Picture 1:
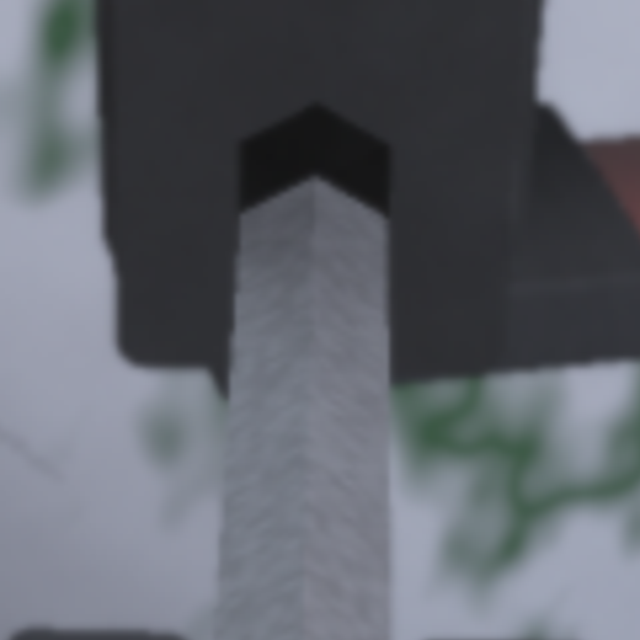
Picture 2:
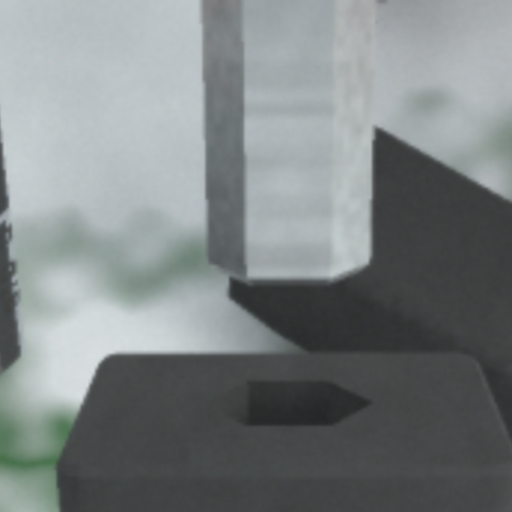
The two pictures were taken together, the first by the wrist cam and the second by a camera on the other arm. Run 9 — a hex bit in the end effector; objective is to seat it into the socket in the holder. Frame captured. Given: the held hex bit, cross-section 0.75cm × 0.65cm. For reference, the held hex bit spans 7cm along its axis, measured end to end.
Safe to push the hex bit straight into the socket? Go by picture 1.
Yes. It's lined up and straight, so guide it straight in.
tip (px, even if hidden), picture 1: [312, 249]
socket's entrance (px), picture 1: [314, 186]
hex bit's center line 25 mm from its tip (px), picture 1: [304, 565]
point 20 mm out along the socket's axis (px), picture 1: [308, 411]
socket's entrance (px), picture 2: [288, 402]
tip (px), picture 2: [288, 272]
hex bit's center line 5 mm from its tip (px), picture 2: [288, 157]
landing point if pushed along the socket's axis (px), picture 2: [288, 402]
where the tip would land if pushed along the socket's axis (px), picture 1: [314, 186]
